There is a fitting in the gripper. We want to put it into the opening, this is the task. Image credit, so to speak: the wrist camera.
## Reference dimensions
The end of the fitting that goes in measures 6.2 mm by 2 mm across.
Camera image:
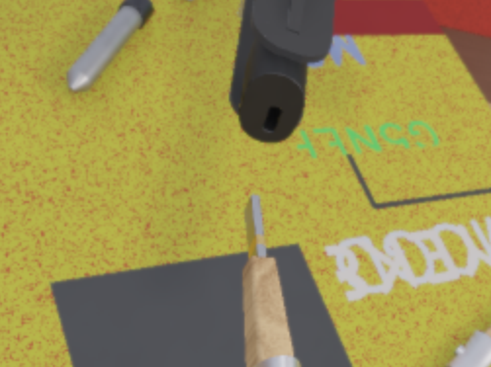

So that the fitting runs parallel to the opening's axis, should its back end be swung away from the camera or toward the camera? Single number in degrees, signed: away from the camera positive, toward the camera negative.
-11
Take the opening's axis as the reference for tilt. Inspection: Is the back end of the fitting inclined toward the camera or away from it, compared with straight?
The back end is inclined 11° away from the camera.
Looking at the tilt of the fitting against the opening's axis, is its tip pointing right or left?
Left
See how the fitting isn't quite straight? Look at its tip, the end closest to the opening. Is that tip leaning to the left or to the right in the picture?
Left
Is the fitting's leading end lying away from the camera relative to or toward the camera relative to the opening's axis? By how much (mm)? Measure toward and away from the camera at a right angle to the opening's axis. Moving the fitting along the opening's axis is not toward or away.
Away, 0.8 mm
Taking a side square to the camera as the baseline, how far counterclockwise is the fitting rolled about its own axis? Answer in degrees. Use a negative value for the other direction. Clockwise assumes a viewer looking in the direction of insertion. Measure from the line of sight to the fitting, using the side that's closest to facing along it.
-20
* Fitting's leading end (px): (251,203)
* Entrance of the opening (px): (272,119)
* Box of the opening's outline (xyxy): [263, 107, 281, 131]
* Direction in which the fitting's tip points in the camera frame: [-0.15, -0.89, 0.43]
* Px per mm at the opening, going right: 4.2
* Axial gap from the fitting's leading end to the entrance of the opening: 29.2 mm
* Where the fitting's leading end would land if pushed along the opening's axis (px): (261,120)
